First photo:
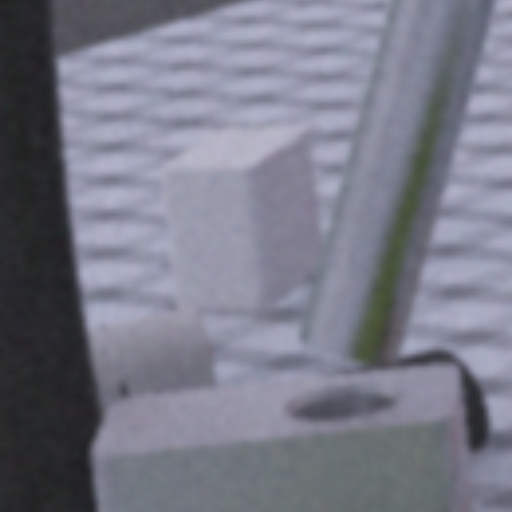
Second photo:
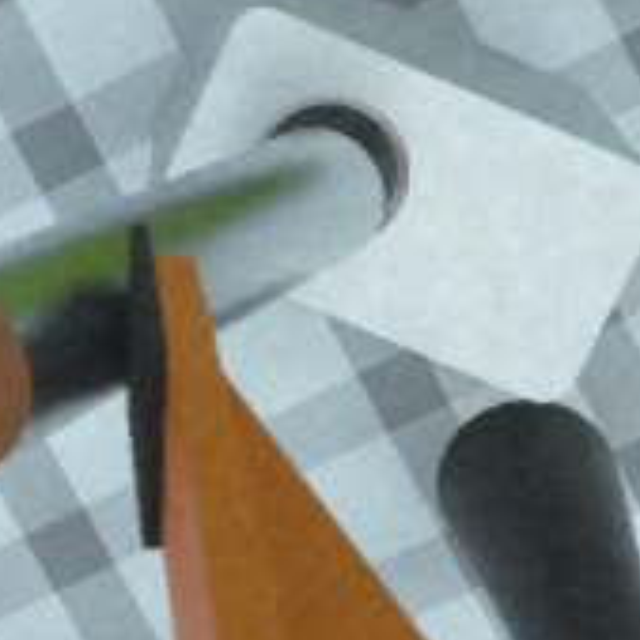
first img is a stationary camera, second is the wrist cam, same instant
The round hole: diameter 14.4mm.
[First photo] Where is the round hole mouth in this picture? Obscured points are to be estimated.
(344, 402)

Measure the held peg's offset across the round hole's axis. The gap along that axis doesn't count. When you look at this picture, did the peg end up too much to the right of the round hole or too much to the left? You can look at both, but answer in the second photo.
left

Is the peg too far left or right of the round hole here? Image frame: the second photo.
left

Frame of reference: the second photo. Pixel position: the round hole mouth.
(328, 173)

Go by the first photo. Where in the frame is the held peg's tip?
(349, 348)

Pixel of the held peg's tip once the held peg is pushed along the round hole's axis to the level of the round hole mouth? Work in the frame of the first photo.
(354, 398)

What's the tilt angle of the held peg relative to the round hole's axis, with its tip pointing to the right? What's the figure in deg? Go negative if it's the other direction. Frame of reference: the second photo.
19.7

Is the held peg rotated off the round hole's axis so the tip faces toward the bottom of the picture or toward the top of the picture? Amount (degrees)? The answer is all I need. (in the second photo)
down, 5.2°

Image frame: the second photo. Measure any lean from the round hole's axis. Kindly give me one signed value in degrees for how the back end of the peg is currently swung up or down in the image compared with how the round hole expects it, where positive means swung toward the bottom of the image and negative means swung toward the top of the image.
-5.2°

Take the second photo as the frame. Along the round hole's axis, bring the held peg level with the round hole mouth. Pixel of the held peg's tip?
(311, 179)

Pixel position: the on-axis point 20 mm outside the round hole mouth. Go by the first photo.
(328, 261)

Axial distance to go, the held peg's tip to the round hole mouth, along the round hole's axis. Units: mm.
7.2 mm

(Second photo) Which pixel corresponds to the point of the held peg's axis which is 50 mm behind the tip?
(145, 279)

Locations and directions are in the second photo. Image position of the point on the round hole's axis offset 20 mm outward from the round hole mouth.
(342, 222)

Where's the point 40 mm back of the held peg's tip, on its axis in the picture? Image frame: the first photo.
(424, 70)

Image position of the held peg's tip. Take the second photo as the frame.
(315, 196)

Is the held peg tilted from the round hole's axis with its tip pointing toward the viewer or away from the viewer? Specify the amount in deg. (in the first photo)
toward, 0.9°
